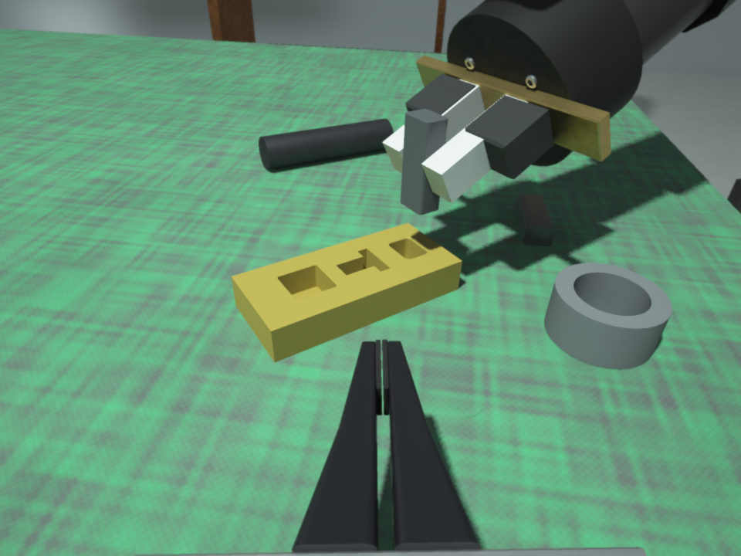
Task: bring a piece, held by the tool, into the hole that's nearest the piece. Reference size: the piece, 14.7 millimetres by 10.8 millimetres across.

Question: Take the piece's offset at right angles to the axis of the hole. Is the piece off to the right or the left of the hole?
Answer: It's off to the right.

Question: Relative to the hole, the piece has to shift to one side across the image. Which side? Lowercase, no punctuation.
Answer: left
